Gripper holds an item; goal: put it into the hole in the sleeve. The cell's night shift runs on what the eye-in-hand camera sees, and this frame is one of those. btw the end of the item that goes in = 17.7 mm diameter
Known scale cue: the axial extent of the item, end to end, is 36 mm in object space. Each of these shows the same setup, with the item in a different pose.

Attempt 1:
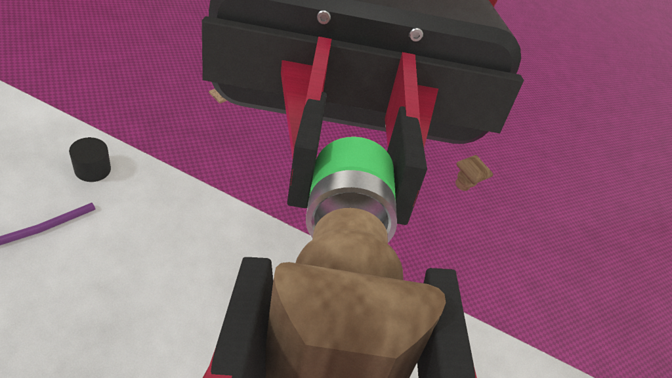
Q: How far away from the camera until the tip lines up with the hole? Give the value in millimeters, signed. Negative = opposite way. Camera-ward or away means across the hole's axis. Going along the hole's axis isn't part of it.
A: 0

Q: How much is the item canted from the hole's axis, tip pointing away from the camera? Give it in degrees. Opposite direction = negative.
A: 0

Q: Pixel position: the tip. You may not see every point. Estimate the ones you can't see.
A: (350, 234)

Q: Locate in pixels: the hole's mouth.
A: (351, 223)

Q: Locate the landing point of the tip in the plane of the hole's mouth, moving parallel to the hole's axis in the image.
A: (351, 223)

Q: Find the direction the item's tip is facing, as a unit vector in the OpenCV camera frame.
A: [0.06, -0.61, 0.79]

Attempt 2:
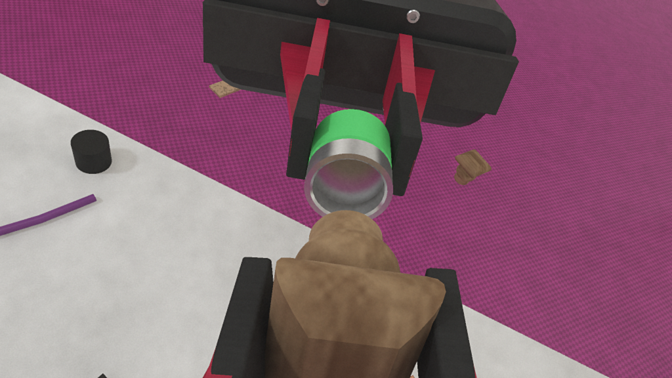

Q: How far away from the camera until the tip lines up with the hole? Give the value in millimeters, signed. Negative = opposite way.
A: -6

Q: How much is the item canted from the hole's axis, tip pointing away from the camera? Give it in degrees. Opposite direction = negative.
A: 4

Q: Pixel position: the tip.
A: (345, 238)

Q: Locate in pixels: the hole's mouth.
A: (348, 190)

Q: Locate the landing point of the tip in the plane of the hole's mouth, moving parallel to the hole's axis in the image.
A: (347, 208)

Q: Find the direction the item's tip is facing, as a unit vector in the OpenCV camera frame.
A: [0.02, -0.56, 0.83]

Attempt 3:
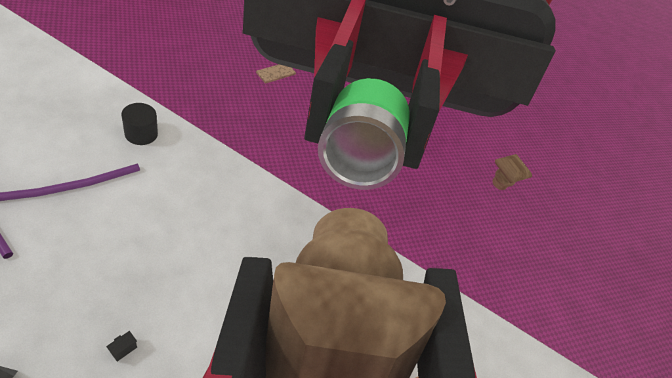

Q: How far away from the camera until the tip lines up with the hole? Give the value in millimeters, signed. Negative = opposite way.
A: -10

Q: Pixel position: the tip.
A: (350, 234)

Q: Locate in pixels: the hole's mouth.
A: (360, 154)

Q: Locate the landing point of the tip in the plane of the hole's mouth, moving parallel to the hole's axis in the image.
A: (361, 187)

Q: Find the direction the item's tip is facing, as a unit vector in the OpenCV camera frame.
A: [0.06, -0.61, 0.79]

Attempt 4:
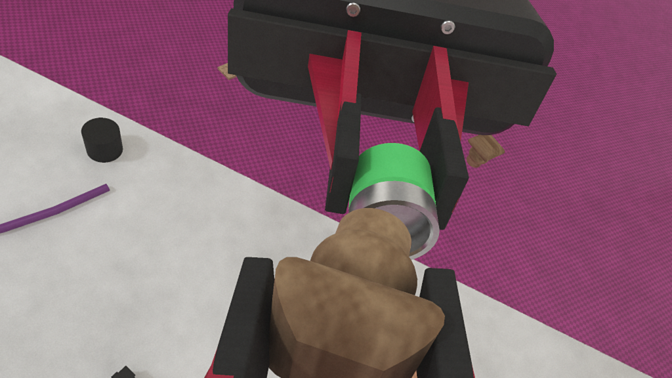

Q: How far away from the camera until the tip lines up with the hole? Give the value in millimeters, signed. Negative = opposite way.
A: 4

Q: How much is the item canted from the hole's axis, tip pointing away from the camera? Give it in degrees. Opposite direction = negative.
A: 2

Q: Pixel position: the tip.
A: (374, 234)

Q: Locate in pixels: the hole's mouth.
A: (392, 233)

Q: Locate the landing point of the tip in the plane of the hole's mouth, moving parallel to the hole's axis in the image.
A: (374, 223)

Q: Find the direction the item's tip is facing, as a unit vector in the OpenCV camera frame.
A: [0.27, -0.63, 0.73]

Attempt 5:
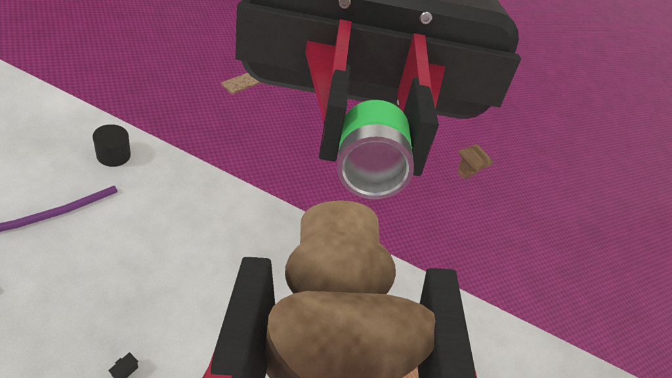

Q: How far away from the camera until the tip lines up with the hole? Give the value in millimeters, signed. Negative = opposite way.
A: 8

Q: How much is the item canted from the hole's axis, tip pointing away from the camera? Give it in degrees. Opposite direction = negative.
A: -20

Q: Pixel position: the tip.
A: (339, 219)

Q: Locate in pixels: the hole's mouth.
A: (375, 169)

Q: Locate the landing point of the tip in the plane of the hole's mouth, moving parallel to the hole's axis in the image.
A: (345, 145)

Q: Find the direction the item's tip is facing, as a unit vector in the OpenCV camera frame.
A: [-0.01, -0.85, 0.53]

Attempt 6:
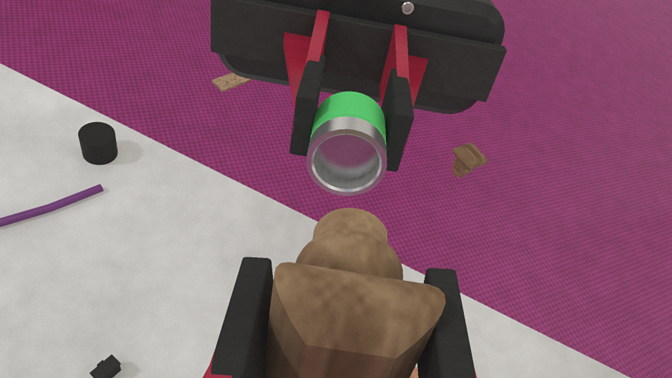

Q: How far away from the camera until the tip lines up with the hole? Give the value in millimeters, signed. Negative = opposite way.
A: -3

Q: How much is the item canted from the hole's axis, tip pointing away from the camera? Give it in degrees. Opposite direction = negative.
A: 0

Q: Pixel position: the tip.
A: (350, 234)

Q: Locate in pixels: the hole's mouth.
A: (346, 164)

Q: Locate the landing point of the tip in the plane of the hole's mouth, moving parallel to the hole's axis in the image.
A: (353, 173)

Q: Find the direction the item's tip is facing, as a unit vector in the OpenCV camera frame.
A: [0.06, -0.61, 0.79]

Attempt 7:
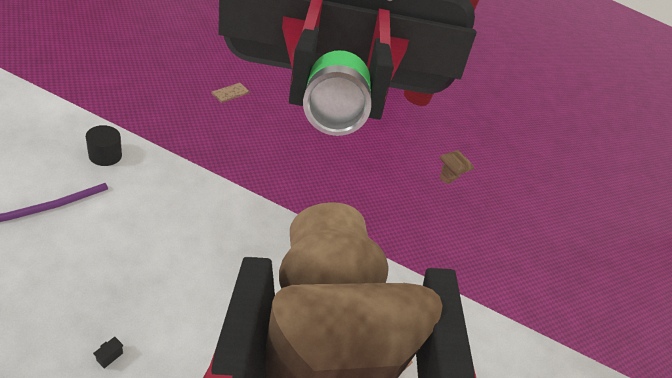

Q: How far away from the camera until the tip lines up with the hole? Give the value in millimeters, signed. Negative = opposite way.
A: -6

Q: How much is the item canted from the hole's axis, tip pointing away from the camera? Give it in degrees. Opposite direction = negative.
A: -14

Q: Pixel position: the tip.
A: (327, 225)

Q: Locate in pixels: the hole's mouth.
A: (337, 105)

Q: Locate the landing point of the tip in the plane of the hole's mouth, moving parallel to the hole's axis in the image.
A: (338, 121)

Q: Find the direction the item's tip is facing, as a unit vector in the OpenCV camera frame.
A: [-0.12, -0.75, 0.65]

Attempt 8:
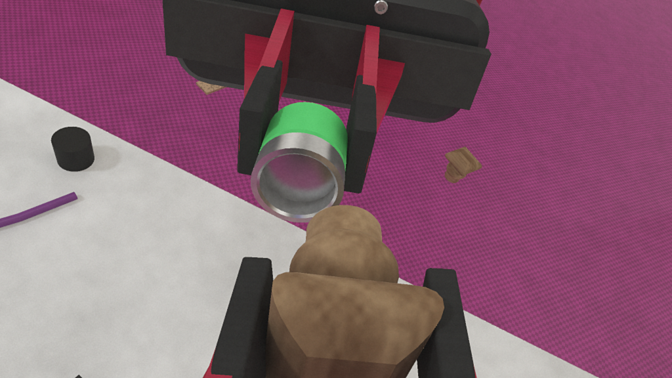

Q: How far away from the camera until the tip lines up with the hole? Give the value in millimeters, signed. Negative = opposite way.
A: -6

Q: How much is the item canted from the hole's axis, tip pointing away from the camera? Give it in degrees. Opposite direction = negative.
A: -5

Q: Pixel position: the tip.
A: (343, 230)

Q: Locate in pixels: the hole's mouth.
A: (297, 187)

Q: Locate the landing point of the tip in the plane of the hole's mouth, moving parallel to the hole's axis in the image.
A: (345, 212)

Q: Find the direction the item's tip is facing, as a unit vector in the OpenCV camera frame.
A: [0.01, -0.68, 0.73]
